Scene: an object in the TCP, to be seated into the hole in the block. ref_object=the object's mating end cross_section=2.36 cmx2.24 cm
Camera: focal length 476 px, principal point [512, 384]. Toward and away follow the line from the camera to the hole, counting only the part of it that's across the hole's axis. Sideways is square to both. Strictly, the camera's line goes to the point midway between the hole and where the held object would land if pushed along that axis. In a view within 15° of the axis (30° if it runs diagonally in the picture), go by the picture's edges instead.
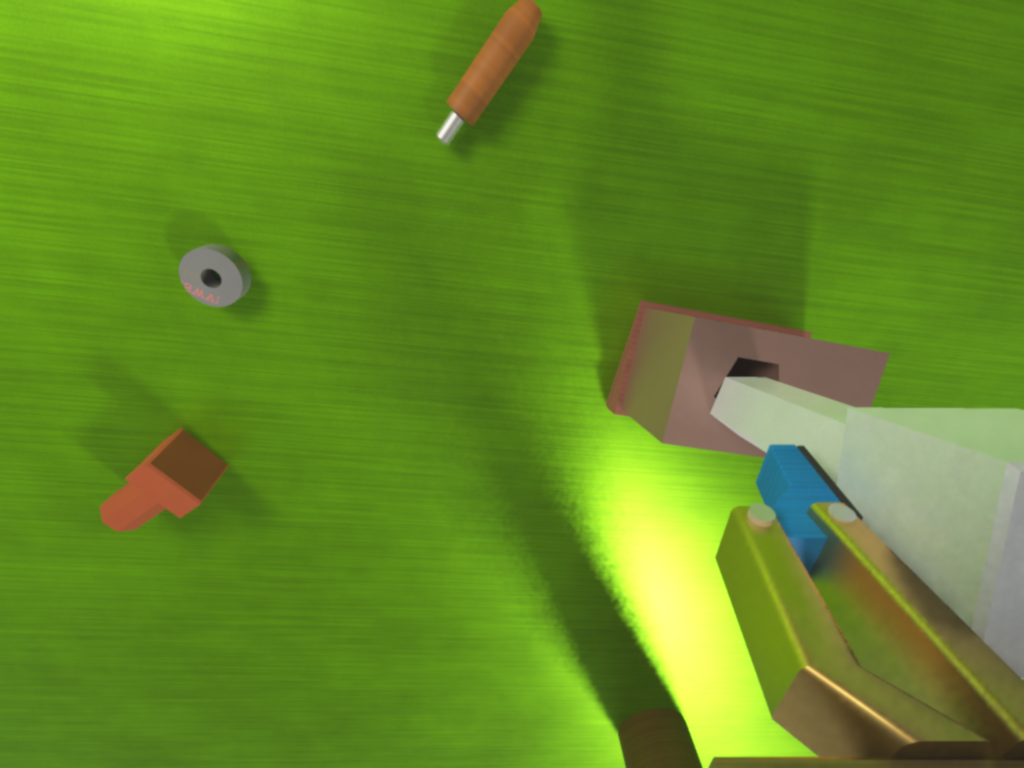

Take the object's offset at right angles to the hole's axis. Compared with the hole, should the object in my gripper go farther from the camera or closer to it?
It should go farther from the camera.
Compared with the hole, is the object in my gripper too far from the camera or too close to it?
It's too close to the camera.
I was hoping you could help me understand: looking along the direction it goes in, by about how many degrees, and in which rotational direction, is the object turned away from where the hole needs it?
10° counterclockwise
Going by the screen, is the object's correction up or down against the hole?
The correction is up on the screen.
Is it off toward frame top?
No
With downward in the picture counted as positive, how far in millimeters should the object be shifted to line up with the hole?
-5.6 mm
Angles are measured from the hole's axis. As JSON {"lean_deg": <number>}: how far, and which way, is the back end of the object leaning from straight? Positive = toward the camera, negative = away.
{"lean_deg": 7}
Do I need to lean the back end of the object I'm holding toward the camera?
No.
